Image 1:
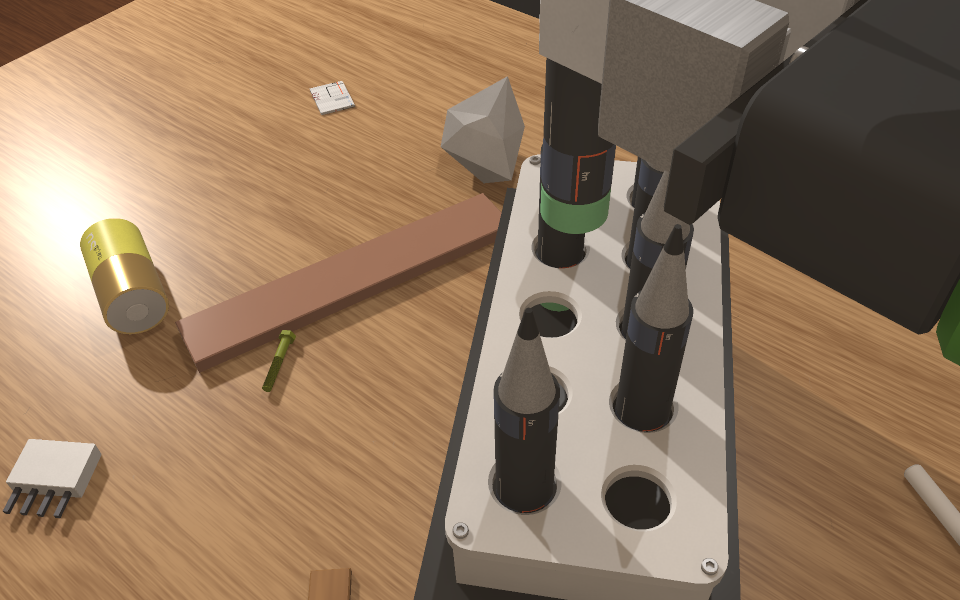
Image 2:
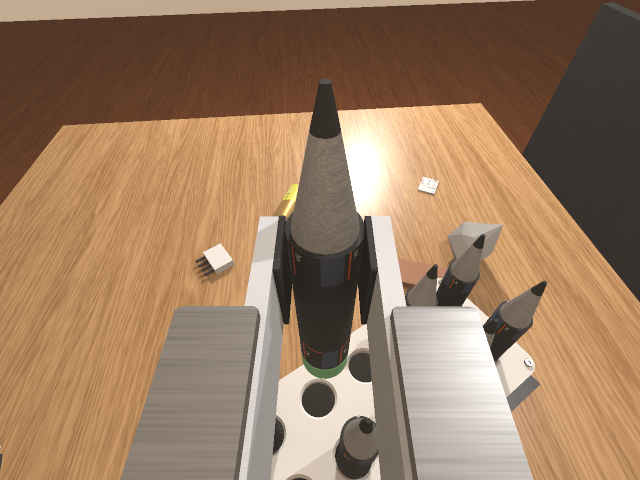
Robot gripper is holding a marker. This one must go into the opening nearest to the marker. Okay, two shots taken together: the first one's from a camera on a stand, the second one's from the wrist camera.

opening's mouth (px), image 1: (538, 391)
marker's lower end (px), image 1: (574, 213)
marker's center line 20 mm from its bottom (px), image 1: (578, 154)
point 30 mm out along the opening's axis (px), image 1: (540, 334)
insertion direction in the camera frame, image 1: [0.03, 0.67, 0.74]
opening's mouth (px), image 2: (318, 398)
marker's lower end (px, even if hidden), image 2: (324, 356)
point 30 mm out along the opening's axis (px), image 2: (317, 382)
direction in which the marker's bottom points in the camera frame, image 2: [0.01, 0.65, 0.76]
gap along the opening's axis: 83 mm
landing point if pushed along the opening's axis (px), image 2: (325, 410)
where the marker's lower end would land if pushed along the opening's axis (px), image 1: (561, 394)
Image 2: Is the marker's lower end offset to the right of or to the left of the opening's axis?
right
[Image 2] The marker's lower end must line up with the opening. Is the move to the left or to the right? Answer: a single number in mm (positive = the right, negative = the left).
-4
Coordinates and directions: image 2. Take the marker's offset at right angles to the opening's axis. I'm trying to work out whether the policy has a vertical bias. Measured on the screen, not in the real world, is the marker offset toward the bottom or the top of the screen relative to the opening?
Bottom
